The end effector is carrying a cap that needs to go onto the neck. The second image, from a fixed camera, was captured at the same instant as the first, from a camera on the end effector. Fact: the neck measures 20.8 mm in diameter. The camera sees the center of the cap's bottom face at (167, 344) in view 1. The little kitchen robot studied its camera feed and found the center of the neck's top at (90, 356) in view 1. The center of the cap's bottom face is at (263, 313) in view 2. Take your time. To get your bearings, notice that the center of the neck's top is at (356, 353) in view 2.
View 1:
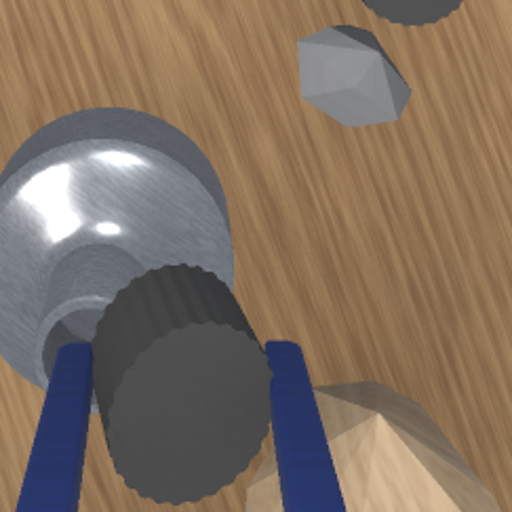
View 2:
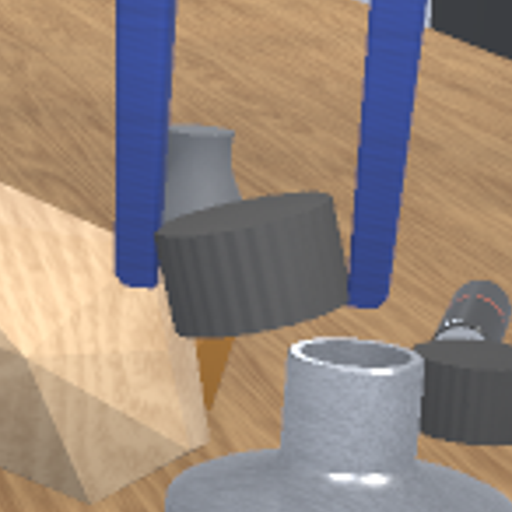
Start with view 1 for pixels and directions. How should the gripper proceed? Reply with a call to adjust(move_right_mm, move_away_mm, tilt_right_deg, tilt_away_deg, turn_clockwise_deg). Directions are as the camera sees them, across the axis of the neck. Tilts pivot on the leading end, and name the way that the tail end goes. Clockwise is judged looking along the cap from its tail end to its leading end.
adjust(-13.1, 7.7, -15, 2, 0)
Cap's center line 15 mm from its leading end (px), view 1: (193, 412)
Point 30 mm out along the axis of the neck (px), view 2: (372, 155)
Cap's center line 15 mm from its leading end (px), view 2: (242, 214)
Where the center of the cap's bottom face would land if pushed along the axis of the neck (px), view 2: (260, 355)
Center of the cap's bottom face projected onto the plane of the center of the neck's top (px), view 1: (168, 318)
